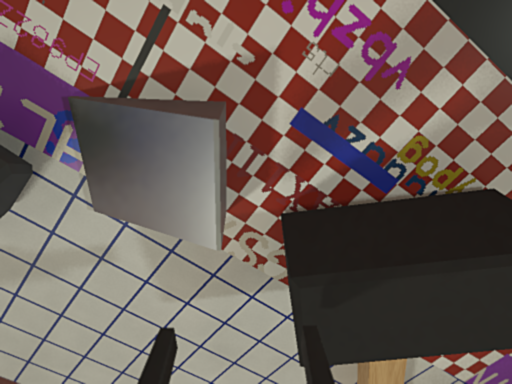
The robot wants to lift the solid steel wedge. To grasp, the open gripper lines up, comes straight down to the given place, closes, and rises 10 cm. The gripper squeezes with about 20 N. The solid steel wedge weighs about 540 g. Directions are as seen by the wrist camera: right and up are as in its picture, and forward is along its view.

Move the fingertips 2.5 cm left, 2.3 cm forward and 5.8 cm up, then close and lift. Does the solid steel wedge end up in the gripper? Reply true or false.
false
